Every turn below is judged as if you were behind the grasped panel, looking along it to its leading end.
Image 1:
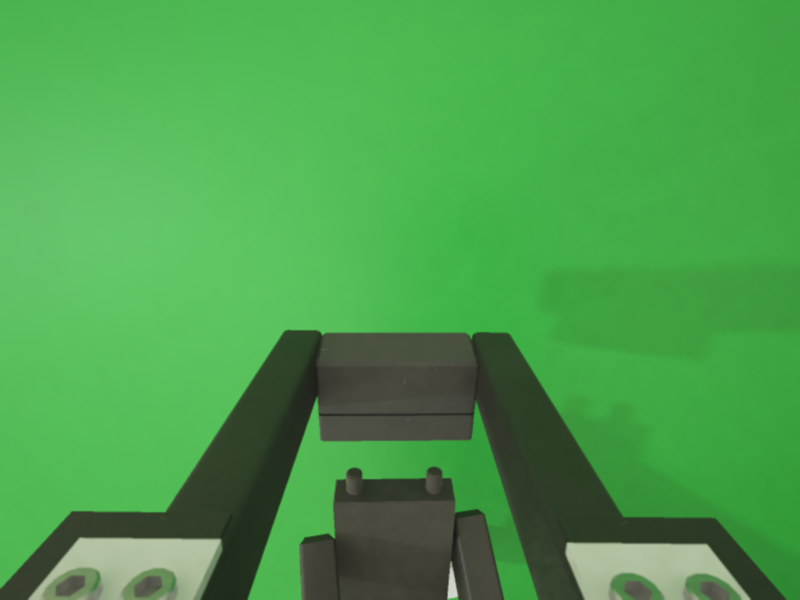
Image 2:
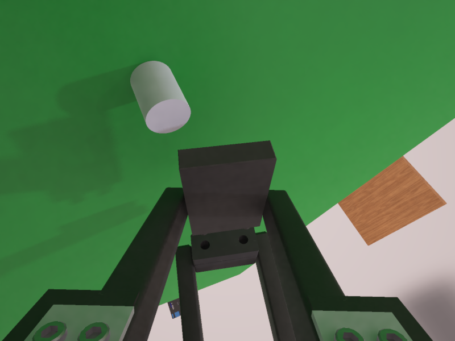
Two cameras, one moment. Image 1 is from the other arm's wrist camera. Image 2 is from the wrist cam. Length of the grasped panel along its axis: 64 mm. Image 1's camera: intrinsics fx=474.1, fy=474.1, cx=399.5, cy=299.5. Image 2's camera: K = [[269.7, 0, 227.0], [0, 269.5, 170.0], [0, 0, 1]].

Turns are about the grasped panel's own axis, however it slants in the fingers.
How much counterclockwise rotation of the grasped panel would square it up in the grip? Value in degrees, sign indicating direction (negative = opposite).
-10

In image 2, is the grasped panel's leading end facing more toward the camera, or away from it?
Away
